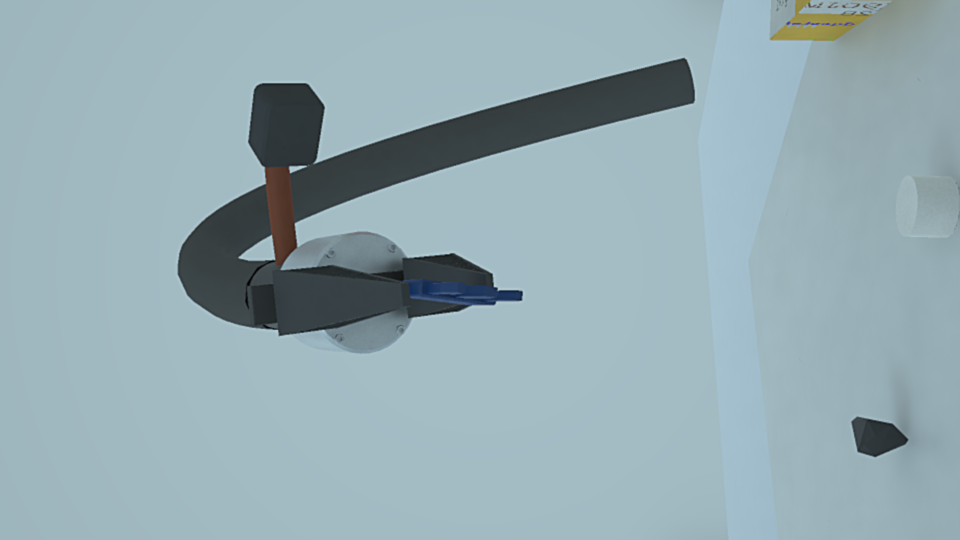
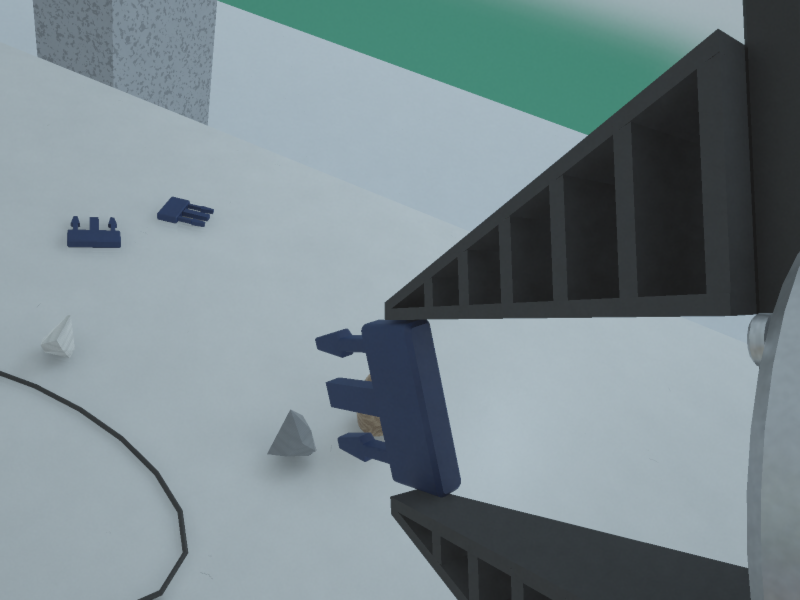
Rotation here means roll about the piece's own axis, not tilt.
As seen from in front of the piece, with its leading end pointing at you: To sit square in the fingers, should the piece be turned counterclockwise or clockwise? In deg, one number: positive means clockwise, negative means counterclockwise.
-12.4
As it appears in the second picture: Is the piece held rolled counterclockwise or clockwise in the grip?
Counterclockwise
